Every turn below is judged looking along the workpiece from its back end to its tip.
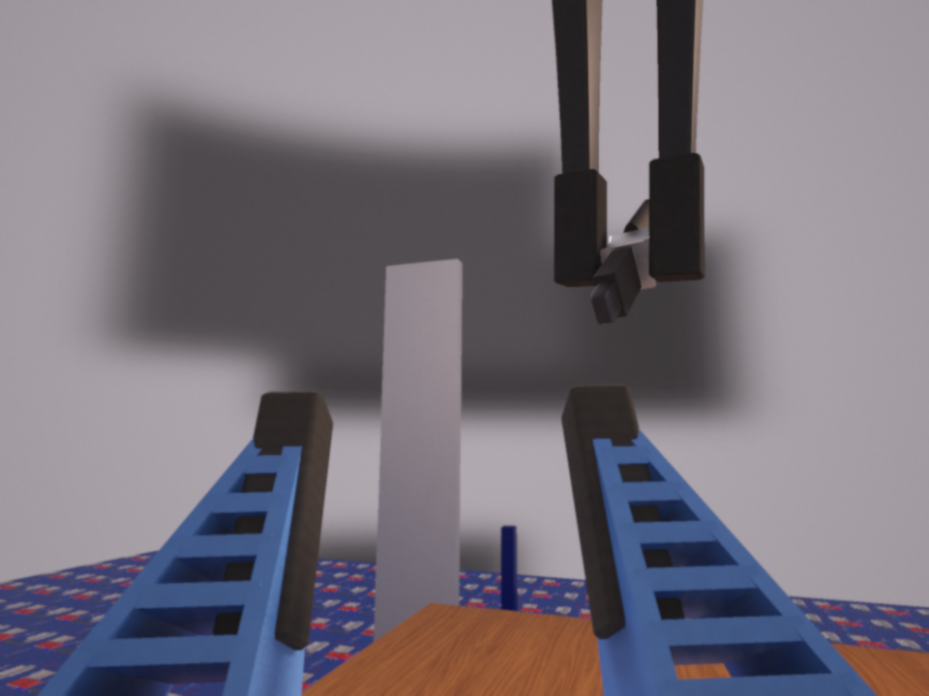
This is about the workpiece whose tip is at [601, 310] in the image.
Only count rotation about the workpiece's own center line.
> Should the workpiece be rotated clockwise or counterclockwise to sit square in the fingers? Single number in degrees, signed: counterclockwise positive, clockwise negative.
8

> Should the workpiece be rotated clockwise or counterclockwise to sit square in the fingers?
Counterclockwise
